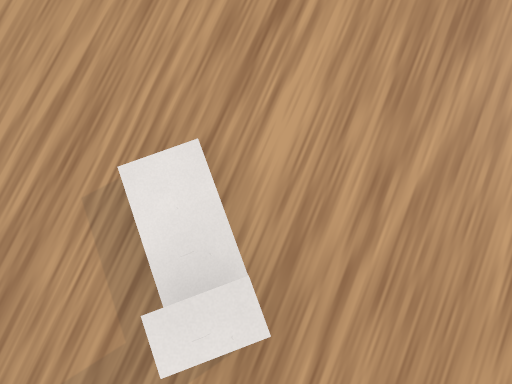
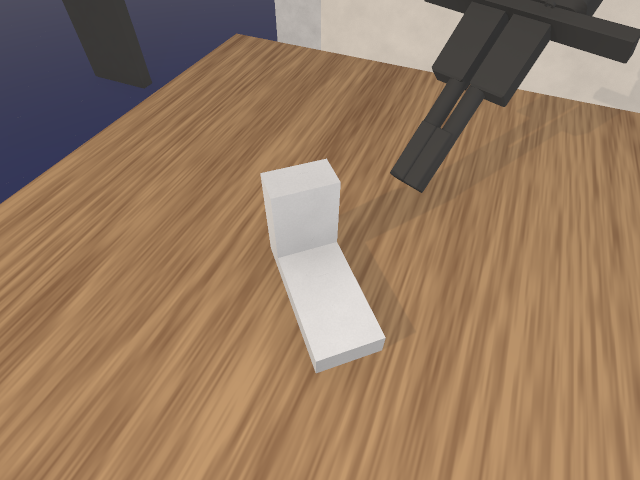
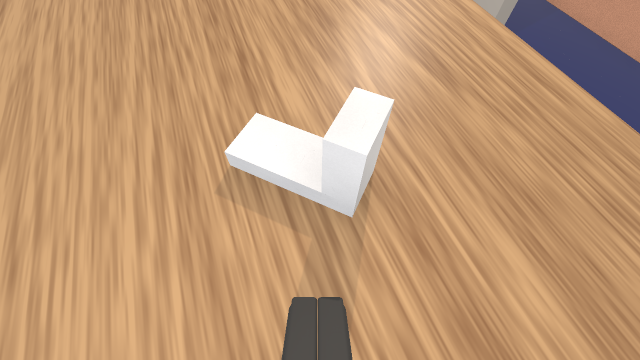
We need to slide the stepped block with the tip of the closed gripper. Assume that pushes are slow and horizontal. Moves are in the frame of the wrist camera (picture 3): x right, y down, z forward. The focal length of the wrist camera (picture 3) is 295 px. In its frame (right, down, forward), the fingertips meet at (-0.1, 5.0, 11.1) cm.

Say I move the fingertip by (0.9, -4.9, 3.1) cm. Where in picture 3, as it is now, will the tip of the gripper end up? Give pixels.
(336, 181)

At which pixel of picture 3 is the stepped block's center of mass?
(321, 157)

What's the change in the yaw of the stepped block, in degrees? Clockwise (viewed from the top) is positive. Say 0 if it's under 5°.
-14
